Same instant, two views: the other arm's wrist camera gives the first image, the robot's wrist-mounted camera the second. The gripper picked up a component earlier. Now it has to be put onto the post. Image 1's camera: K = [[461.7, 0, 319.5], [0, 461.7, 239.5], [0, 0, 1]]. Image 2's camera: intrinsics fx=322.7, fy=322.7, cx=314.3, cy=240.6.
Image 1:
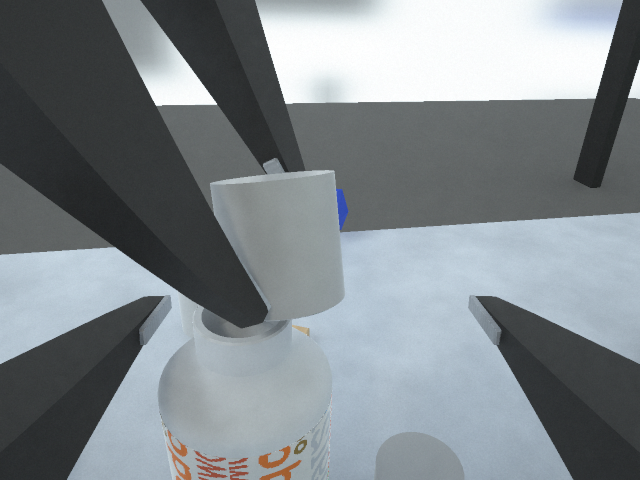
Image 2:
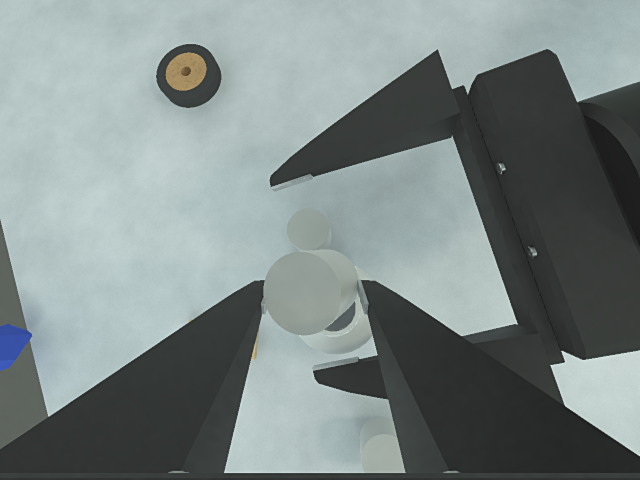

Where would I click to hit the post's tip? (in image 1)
(242, 312)
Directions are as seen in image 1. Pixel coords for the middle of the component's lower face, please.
(286, 299)
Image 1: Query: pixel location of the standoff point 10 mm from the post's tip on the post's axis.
(240, 279)
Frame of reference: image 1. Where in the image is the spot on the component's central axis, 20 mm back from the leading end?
(278, 223)
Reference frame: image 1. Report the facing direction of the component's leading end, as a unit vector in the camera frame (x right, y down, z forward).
[0.09, 0.98, 0.20]
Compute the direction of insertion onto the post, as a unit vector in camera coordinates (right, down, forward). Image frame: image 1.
[-0.02, 0.89, 0.45]
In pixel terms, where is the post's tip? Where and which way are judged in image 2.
(332, 307)
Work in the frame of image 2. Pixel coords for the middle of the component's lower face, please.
(326, 282)
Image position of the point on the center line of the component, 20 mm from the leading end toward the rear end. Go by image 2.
(311, 288)
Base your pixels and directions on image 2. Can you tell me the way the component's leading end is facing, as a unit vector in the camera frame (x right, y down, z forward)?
[0.33, -0.01, 0.94]
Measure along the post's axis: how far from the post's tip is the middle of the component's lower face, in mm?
4 mm
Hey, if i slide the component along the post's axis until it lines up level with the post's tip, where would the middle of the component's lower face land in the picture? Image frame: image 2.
(327, 282)
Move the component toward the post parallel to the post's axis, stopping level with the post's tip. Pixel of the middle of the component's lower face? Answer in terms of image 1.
(287, 313)
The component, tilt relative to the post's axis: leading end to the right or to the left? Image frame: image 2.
right
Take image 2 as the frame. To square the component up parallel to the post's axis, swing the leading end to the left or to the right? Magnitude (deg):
left, 13 degrees
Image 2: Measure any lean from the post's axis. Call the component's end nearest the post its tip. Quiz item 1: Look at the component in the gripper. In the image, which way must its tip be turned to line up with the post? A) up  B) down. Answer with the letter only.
B
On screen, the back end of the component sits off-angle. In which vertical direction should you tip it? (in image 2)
Up
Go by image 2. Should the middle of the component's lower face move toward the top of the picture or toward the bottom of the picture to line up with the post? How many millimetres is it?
down, 11 mm
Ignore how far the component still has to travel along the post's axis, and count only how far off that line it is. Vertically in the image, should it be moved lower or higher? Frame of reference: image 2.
Lower
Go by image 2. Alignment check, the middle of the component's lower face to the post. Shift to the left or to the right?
right
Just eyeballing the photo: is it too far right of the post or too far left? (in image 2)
It's too far left.
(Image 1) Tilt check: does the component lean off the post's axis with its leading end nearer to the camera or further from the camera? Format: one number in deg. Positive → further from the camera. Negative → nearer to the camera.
-16
